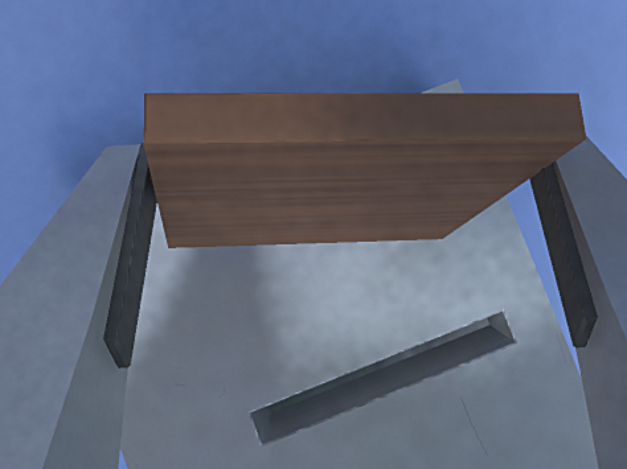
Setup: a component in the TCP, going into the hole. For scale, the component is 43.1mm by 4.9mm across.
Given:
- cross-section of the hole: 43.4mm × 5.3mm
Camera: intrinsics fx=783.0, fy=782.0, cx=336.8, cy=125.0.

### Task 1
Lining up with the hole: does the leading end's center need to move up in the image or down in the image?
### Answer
down

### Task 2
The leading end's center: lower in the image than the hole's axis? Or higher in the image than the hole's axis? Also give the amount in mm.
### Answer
23.6 mm higher

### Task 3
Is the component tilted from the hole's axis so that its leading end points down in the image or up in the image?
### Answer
down

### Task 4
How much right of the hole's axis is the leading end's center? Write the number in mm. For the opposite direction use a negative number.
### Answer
-11.9

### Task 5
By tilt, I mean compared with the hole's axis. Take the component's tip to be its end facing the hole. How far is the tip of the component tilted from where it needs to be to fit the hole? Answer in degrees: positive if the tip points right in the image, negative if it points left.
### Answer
-9°

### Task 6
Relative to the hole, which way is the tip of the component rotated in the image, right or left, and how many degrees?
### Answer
Left, 9 degrees

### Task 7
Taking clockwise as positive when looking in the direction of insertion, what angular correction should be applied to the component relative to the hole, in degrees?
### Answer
-19°
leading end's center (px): [308, 228]
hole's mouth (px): [383, 377]
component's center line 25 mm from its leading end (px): [332, 187]
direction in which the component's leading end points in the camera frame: [-0.16, 0.33, 0.93]

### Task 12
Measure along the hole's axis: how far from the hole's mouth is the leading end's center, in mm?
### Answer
Can't tell exactly when looking along the axis: about 0 to 12 mm. A side view would settle it.
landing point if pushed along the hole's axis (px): [309, 227]
